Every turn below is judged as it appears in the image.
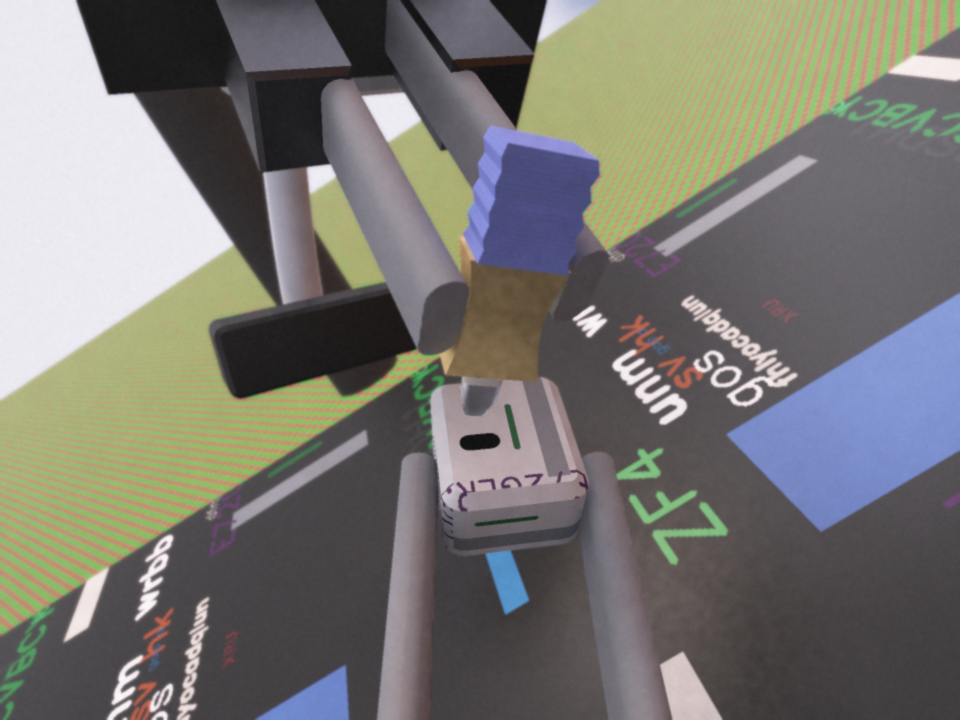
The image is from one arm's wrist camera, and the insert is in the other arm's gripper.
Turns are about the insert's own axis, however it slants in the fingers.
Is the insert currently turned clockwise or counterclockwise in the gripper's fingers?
Clockwise
